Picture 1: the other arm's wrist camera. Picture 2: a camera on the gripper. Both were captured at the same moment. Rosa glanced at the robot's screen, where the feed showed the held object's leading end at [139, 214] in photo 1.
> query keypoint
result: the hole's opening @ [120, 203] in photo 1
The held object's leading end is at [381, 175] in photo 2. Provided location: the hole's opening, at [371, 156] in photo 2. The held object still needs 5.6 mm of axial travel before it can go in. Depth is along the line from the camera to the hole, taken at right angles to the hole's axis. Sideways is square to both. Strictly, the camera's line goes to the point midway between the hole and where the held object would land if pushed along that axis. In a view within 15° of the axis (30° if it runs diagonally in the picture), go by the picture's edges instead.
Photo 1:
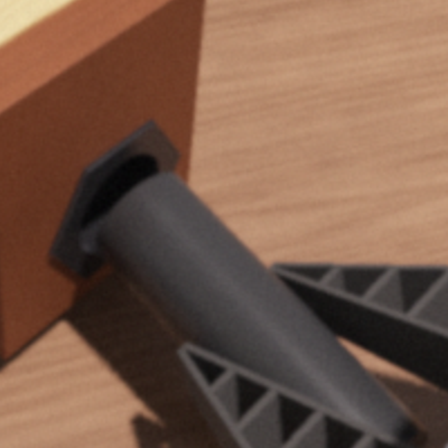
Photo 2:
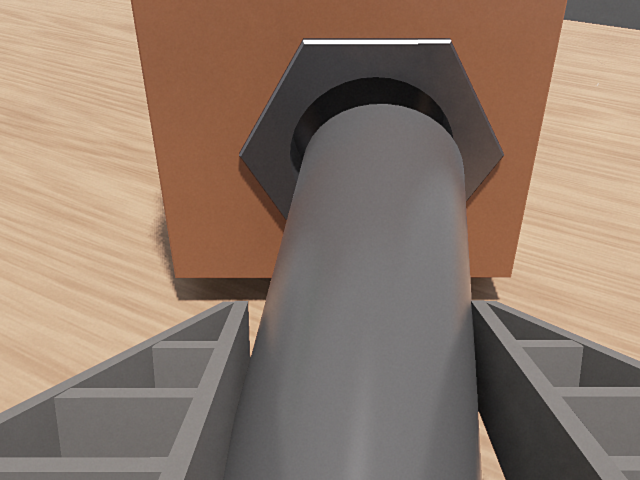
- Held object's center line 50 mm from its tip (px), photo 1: [264, 349]
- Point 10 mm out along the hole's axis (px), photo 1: [147, 223]
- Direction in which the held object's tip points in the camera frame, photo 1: [-0.62, -0.61, 0.49]
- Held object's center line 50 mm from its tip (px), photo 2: [359, 397]
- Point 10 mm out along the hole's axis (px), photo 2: [375, 181]
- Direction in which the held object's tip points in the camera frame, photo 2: [0.13, -0.66, 0.74]
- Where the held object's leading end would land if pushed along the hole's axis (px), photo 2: [379, 161]
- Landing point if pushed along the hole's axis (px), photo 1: [123, 203]
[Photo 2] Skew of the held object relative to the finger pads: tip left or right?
Right
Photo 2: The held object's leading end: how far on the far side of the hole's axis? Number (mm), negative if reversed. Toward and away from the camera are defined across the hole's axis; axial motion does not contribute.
1.4
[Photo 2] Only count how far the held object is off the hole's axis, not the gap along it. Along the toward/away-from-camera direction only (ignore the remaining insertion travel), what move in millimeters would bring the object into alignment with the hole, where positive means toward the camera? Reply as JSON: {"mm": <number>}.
{"mm": 1.4}
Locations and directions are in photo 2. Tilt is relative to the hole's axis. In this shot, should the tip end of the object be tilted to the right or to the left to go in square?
It should be tilted to the left.
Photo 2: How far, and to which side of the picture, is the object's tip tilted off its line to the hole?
8.5° to the right
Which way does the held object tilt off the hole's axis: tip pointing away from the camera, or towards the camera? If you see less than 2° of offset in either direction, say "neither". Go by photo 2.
Towards
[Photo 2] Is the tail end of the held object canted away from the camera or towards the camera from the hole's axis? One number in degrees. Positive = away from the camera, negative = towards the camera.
5.5
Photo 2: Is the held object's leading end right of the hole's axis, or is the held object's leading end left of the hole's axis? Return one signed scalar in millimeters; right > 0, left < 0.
1.3
